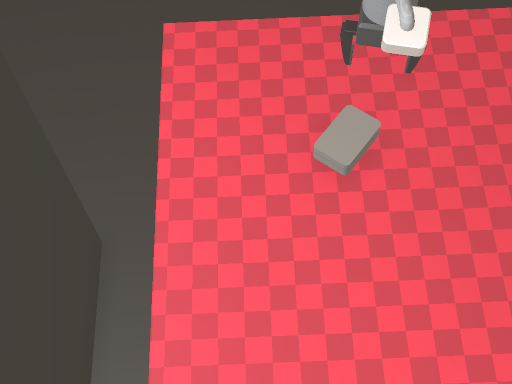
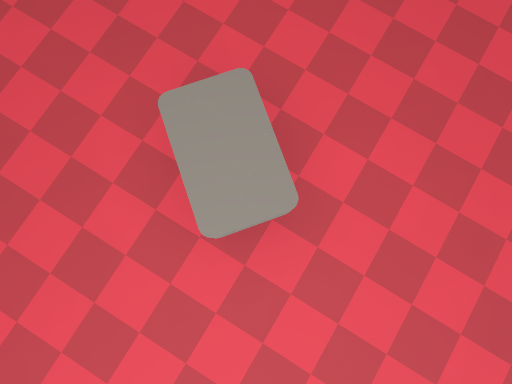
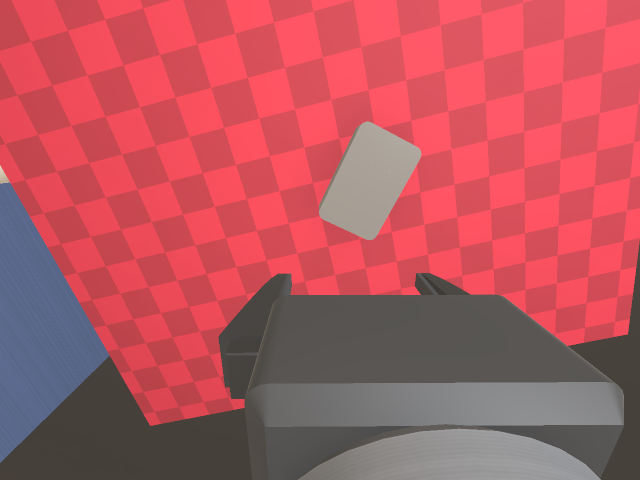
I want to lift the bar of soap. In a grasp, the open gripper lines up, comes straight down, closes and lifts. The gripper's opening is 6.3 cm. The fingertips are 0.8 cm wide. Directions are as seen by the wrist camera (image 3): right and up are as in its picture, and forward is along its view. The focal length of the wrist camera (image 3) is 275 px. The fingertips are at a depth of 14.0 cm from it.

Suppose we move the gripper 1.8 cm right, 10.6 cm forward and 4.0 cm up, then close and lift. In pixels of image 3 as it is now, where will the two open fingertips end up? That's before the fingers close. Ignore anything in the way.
(324, 217) and (394, 217)

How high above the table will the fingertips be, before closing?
0.7 cm

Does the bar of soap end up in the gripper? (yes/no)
no

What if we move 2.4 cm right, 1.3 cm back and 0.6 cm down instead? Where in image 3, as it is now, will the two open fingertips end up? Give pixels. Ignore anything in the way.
(341, 297) and (476, 296)

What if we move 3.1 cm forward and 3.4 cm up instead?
(296, 218) and (397, 218)

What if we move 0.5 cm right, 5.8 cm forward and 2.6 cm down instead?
(307, 304) and (394, 304)

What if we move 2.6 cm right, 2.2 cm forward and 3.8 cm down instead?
(340, 338) and (447, 338)
